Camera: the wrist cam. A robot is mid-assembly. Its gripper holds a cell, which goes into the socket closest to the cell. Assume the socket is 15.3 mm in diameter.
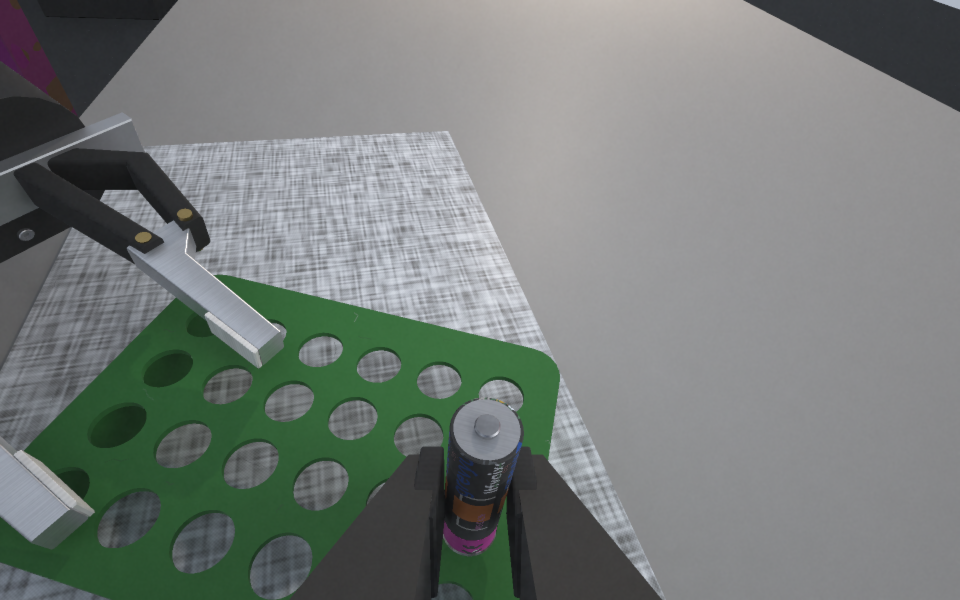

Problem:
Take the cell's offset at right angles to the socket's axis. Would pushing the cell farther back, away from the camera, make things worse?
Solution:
No
